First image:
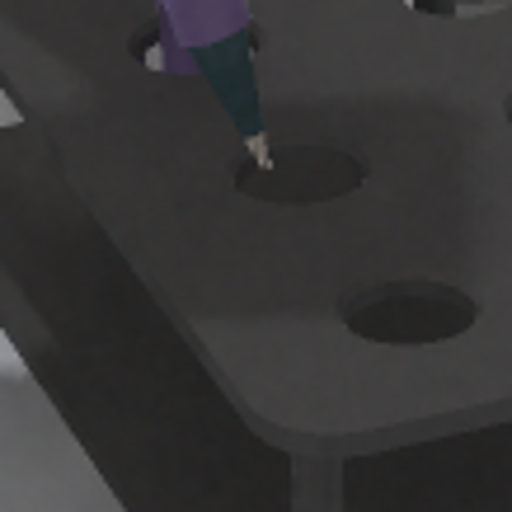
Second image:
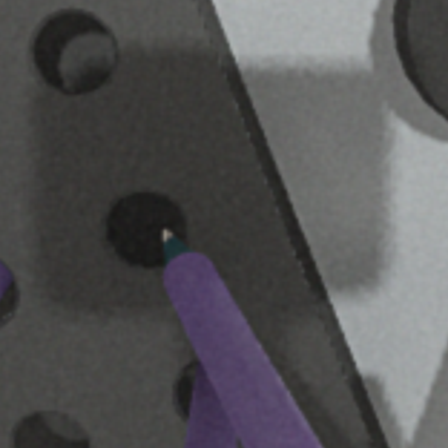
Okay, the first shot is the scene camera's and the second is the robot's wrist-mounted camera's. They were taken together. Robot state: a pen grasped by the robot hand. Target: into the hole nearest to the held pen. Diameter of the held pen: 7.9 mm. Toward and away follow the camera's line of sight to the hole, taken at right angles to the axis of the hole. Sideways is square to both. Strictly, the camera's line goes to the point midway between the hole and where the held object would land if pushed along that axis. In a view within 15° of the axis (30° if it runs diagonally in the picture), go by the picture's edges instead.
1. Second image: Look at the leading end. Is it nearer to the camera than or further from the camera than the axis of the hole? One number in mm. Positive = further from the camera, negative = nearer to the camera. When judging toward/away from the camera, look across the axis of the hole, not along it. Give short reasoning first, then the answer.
The second image: leading end at (165, 232), hole at (145, 232)
The first image: leading end at (266, 168), hole at (298, 168)
Let g be the gap along the axis, d the offset away from the second image's camera, and s the offset to the right in the second image
s ≈ 3.1 mm
In the second image it looks -1.3 mm out along the axis: 0.3 g + 0.95 d - 0.03 s = -1.3
In the first image it looks 0.2 mm out along the axis: 0.88 g + 0.44 d + 0.18 s = 0.2
Solving: g = 0.3 mm, d = -1.4 mm
Final answer: -1.4
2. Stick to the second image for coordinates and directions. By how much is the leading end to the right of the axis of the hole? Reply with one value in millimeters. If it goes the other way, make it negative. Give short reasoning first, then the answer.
Leading end at (165, 232), hole at (145, 232)
Gap along the axis ≈ 0.3 mm
Pushed straight in, it lands at (165, 231)
Its miss has a component of 19.1 px to the right
Scale that way ≈ 6.19 px/mm
Offset = 19.1 / 6.19 = 3.1 mm
Final answer: 3.1
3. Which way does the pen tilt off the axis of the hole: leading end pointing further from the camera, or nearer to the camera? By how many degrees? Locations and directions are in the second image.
3 degrees nearer
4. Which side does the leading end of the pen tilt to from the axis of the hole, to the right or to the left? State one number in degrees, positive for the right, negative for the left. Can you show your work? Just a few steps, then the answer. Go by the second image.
Leading end at (165, 232)
50 mm back along its center line: (258, 404)
If it were straight, that would be at (126, 348)
The difference has a component of 145.3 px to the right
At about 8.39 px/mm, that's 145.3 / 8.39 = 17.3 mm
Its tail end leans asin(17.3 / 50) = 20° that way, so its leading end points to the left
Final answer: -20
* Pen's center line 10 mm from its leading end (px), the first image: (233, 79)
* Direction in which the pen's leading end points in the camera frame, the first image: [0.34, 0.81, 0.48]
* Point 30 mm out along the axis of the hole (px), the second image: (120, 293)
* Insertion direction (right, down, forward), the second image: [0.00, -0.07, 1.00]
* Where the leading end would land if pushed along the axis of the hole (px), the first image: (266, 170)
